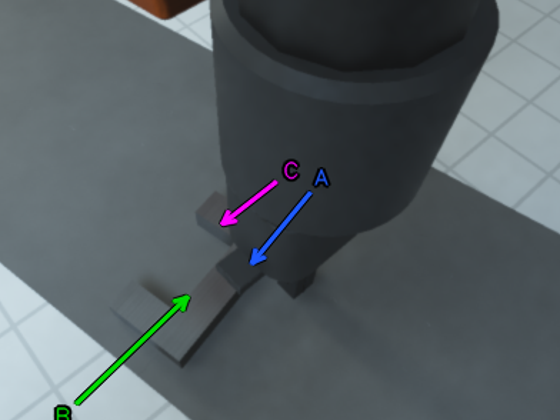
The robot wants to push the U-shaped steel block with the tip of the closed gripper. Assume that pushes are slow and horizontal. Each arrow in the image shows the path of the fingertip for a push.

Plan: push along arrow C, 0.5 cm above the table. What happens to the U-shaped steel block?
It slides, and turns counterclockwise by about 5° (seen from above).
